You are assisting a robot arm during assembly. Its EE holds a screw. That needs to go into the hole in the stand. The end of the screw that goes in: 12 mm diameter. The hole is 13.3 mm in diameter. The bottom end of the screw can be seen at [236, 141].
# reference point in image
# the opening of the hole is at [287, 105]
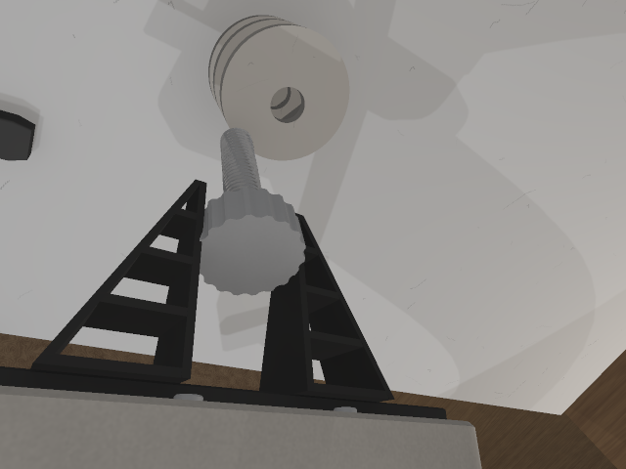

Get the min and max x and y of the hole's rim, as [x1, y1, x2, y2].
[270, 86, 304, 122]
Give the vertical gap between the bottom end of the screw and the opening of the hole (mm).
3.3
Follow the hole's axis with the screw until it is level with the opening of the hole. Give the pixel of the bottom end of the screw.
[234, 138]
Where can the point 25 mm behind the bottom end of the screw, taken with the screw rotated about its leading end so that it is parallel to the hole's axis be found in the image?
[249, 167]
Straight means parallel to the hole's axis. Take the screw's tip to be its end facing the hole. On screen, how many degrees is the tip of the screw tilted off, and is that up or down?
9.4°, up
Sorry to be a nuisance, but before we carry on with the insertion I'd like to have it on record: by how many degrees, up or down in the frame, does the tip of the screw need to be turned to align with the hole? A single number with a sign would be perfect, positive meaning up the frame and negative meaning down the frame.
-9.4°
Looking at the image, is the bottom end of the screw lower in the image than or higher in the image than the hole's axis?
Lower
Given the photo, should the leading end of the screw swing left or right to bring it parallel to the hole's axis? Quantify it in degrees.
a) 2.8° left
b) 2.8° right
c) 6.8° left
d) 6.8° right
c
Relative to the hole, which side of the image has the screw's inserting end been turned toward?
Right
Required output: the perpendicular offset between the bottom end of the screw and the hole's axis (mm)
23.3
